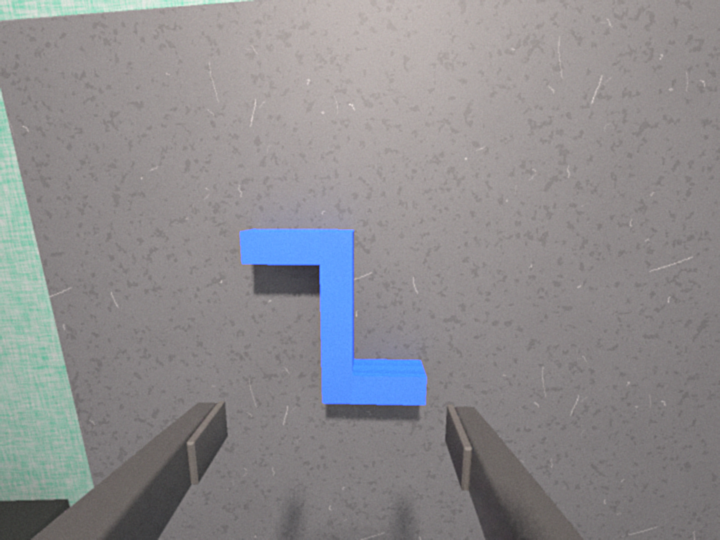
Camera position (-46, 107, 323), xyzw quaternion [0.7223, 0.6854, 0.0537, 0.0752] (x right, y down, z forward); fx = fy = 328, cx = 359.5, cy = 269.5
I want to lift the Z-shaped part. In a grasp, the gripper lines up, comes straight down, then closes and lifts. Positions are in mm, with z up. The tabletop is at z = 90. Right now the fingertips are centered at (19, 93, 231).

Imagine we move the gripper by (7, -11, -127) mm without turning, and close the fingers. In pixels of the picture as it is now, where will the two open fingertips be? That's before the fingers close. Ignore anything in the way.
(289, 314) and (388, 315)

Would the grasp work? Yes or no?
Yes

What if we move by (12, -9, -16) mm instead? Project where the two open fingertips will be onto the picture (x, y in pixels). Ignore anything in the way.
(226, 420) and (411, 424)

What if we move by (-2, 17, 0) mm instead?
(279, 411) and (500, 415)
